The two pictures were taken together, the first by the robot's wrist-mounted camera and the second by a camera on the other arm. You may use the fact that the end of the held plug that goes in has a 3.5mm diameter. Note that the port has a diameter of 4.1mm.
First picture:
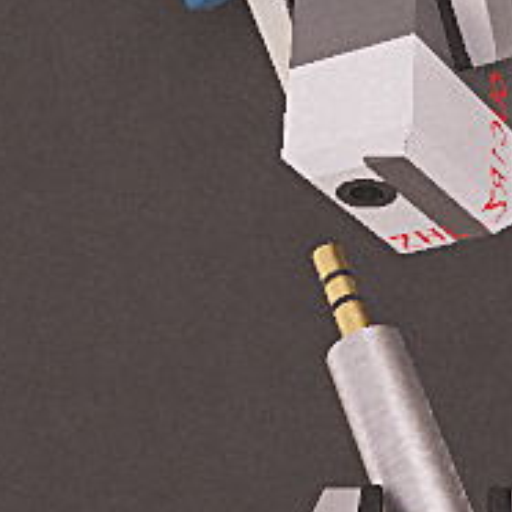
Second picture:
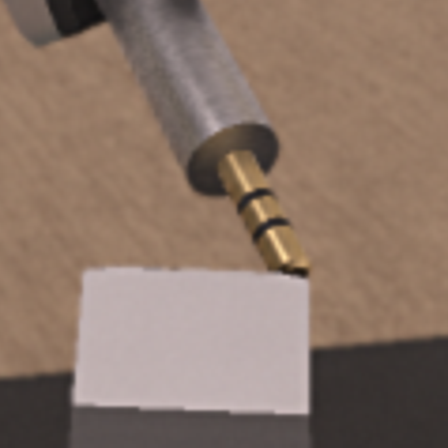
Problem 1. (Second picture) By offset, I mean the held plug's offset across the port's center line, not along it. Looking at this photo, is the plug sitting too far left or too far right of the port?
It's sitting too far right.

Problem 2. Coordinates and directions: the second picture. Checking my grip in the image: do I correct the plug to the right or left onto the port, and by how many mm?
Left, 6.1 mm

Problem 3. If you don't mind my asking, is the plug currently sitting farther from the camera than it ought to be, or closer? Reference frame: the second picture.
farther

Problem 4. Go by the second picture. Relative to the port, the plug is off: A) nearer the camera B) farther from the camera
B

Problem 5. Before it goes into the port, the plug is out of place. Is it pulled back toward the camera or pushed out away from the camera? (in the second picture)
Pushed out

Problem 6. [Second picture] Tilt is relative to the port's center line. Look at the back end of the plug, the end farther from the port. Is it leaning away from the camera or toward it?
Away

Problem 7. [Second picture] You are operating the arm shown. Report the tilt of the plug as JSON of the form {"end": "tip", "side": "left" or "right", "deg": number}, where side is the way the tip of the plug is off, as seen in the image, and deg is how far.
{"end": "tip", "side": "right", "deg": 22}

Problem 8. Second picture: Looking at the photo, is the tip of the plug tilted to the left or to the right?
To the right.
